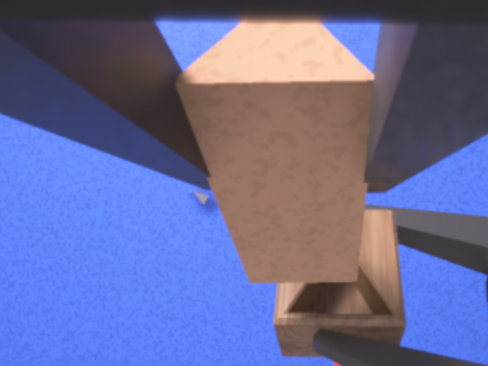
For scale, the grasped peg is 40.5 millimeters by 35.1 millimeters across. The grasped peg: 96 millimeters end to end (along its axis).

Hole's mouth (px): (340, 284)
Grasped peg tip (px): (304, 254)
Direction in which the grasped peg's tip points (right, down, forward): [0.01, 0.60, 0.80]
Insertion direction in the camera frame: [0.00, 0.64, 0.76]
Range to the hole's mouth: 18.9 cm
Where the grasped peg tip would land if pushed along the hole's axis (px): (307, 284)
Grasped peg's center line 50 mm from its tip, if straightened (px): (295, 170)
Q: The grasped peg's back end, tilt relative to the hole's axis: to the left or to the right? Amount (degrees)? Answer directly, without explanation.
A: 0°
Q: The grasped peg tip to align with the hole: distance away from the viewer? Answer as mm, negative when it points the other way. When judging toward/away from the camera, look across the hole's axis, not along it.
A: -1
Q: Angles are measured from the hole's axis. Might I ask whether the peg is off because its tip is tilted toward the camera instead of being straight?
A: No
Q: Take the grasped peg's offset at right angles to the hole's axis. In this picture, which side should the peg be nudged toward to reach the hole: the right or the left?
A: It should be nudged toward the right.
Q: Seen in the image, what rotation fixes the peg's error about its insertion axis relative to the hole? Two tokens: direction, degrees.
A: clockwise 2
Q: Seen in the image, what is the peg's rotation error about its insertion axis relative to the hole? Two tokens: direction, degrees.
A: anticlockwise 2
